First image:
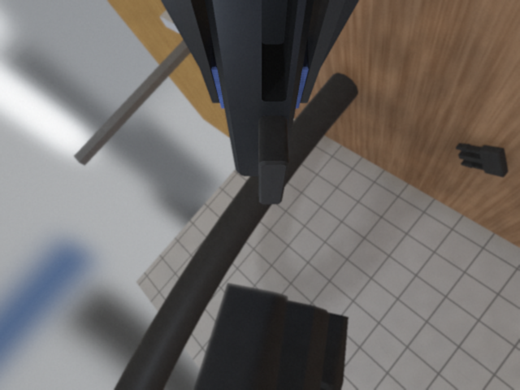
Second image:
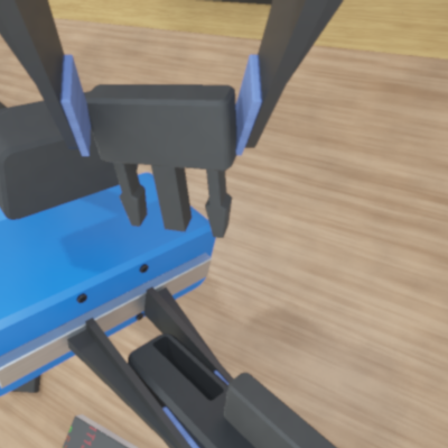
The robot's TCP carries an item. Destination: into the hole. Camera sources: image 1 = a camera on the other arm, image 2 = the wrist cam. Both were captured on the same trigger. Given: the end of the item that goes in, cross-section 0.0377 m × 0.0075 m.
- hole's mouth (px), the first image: [276, 55]
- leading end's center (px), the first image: [301, 303]
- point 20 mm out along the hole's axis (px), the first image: [278, 115]
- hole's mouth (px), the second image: [186, 366]
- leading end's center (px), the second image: [178, 224]
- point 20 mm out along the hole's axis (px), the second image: [187, 333]
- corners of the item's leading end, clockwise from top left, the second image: [138, 212], [229, 223], [223, 238], [130, 225]
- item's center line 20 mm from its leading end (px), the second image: [169, 175]
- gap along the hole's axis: 6.5 cm
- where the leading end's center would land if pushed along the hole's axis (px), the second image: [176, 349]
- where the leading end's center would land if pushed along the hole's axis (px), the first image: [287, 24]
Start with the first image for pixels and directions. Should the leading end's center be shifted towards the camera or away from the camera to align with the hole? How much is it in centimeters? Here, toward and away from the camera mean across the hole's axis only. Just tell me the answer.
0.9 cm away
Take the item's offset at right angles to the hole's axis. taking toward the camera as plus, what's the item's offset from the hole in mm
+9 mm
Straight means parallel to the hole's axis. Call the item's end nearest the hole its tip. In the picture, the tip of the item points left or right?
right
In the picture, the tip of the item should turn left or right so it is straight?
left
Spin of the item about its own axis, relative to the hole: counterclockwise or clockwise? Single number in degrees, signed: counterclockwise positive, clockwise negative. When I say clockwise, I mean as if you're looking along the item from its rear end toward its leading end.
29.3
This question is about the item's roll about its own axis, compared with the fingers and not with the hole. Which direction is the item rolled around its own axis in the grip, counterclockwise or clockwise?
clockwise
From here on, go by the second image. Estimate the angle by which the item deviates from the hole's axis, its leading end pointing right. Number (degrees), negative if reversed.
8.5
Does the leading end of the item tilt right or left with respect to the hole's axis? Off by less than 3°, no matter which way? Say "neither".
right
